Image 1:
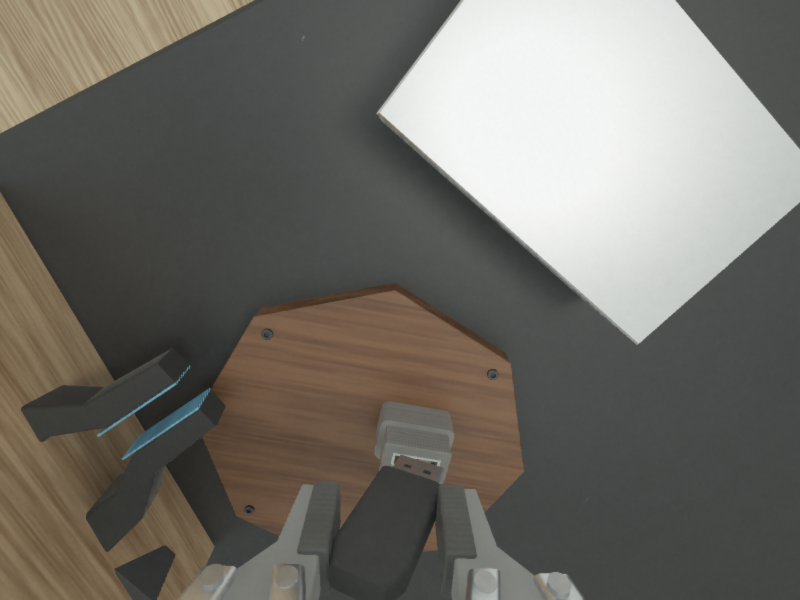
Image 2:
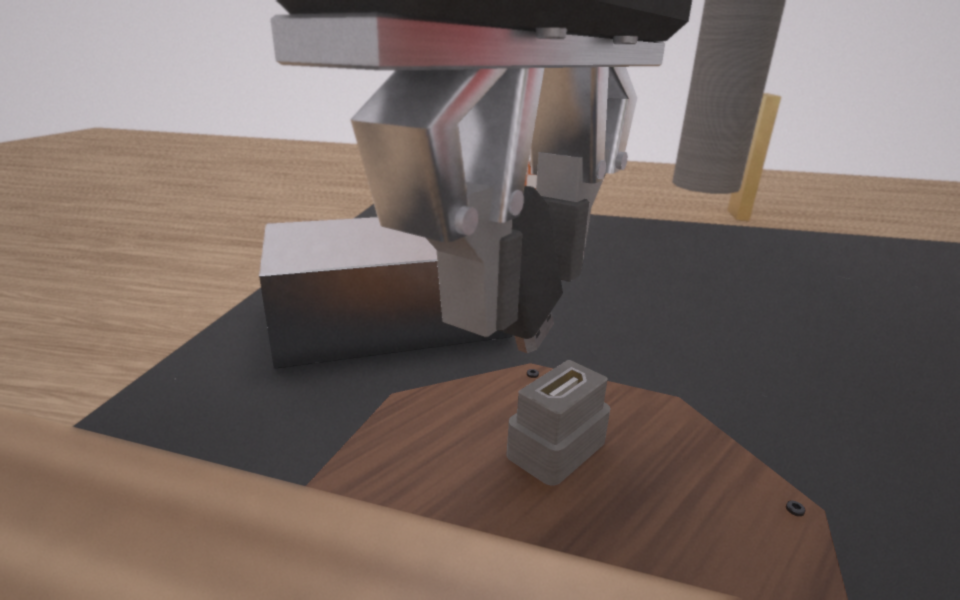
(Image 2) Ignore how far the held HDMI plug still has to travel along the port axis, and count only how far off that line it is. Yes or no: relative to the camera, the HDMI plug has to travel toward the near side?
Yes
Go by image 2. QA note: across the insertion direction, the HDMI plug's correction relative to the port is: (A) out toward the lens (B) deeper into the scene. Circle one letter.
A
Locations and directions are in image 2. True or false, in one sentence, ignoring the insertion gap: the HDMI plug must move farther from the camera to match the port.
False, it must not move farther from the camera.
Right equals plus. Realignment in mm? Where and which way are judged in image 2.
8 mm
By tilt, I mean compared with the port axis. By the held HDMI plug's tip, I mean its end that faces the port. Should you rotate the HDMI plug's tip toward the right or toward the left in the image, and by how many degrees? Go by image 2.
Toward the left, 11°
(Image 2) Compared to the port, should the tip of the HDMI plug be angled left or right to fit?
Left.
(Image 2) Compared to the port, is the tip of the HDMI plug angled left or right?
Right.
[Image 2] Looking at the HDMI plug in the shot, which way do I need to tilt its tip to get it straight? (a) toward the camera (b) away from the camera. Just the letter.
a
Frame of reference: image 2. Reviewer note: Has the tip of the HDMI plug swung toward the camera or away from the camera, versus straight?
The tip has swung 20° away from the camera.
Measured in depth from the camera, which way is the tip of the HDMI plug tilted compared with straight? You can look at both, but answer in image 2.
Away from the camera
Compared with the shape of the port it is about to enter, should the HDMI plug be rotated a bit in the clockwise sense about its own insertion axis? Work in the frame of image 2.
Yes
